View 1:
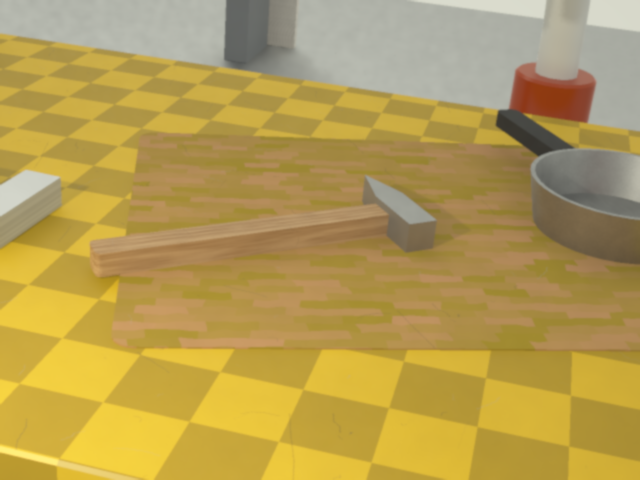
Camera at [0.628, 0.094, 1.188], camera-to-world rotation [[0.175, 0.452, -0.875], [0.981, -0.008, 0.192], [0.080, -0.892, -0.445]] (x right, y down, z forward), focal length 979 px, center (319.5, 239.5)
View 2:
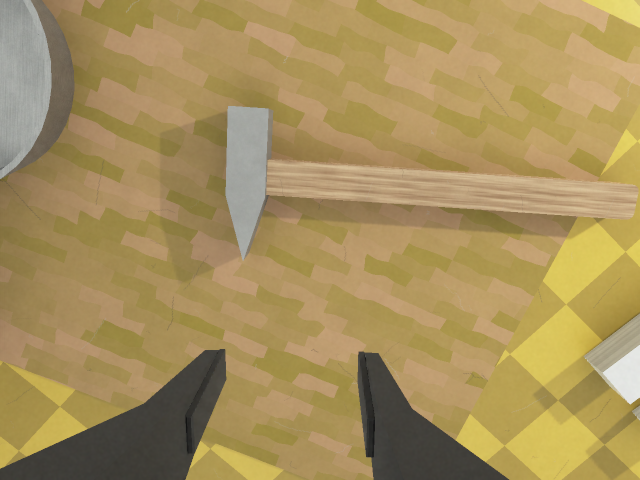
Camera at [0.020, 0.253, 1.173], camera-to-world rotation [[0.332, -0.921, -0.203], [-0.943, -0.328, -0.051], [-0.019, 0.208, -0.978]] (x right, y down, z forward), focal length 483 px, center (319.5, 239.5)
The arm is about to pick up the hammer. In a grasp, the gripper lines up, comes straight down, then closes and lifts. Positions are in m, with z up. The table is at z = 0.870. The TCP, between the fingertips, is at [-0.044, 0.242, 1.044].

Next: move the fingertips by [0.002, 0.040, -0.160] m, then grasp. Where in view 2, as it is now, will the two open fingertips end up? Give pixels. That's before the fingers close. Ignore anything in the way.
[219, 219] and [282, 220]

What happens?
It's held firmly, and lifts cleanly.

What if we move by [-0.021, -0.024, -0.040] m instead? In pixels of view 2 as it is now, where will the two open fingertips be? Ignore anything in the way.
[292, 382] and [392, 384]

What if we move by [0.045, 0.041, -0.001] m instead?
[130, 169] and [272, 171]

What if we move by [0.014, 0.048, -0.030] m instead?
[120, 242] and [232, 244]

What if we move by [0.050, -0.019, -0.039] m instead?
[344, 205] and [453, 206]
